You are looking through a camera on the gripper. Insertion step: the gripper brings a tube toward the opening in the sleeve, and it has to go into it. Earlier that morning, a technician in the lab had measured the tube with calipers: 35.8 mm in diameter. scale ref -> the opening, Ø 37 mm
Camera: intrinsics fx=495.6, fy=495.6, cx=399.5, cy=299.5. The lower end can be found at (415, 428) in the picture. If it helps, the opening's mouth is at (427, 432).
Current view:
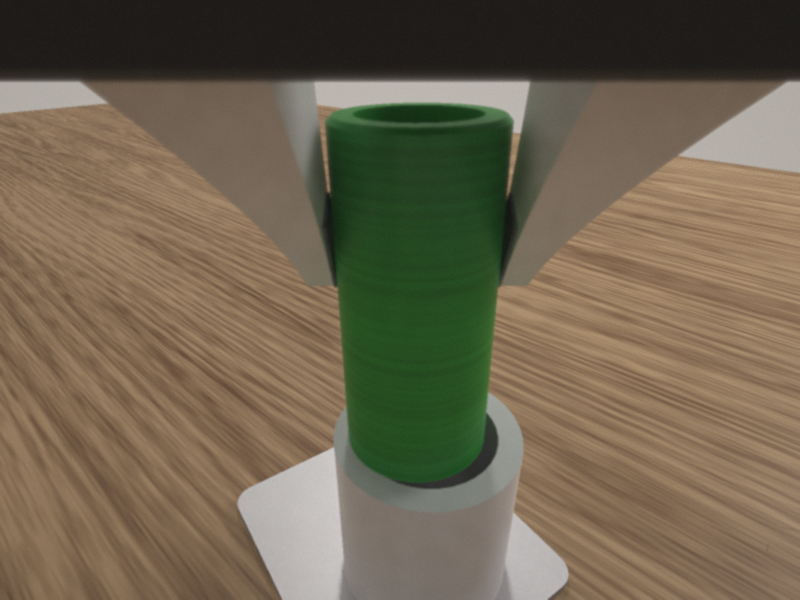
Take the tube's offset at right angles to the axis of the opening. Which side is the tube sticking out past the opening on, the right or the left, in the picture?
left
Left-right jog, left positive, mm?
-3.1 mm
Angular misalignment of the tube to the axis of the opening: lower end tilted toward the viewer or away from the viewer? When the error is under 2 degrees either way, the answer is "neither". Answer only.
neither
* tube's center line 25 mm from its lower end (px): (416, 350)
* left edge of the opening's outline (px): (358, 429)
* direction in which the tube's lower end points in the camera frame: [0.01, 0.88, 0.47]
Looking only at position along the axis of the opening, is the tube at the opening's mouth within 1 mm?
yes
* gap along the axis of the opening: 0.4 mm
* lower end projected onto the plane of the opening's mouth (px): (415, 430)
